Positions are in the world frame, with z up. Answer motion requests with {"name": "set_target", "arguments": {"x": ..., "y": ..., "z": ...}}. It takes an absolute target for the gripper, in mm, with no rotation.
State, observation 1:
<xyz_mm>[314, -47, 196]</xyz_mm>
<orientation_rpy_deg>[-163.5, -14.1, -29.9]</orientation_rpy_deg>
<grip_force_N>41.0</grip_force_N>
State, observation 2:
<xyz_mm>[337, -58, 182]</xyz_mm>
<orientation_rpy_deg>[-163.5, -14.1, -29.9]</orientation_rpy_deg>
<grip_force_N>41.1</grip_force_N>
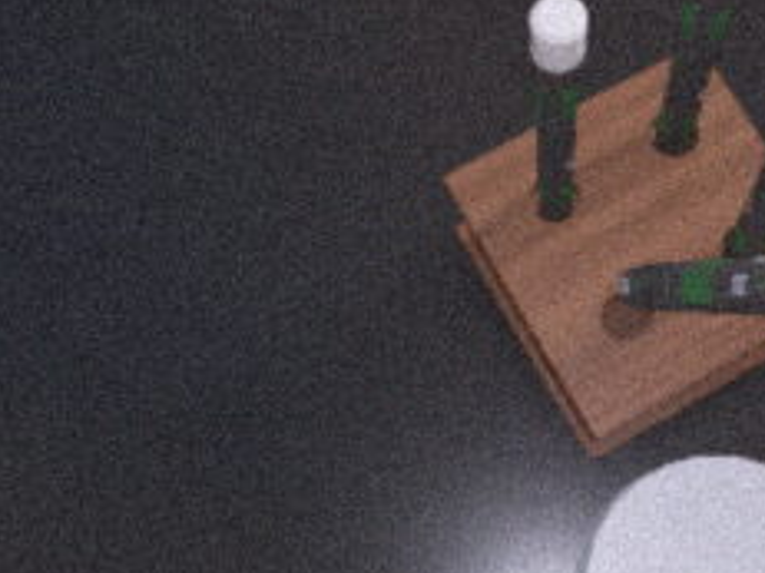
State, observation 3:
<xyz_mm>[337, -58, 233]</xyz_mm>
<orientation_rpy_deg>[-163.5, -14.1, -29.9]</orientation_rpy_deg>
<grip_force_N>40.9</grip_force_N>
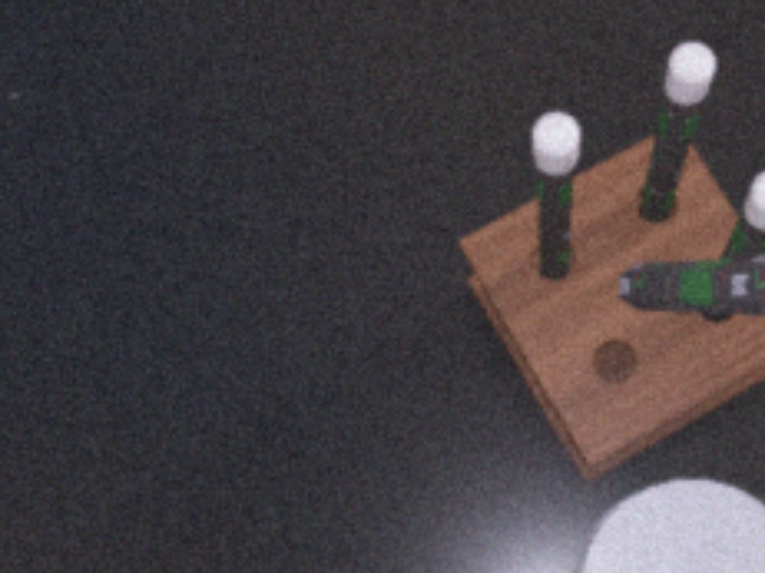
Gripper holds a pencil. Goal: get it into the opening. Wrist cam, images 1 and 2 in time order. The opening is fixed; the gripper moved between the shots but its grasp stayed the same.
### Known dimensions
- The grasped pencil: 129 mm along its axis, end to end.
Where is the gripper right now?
[337, -58, 233]
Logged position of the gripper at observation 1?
[314, -47, 196]
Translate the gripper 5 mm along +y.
{"name": "set_target", "arguments": {"x": 337, "y": -53, "z": 233}}
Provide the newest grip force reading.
40.9 N
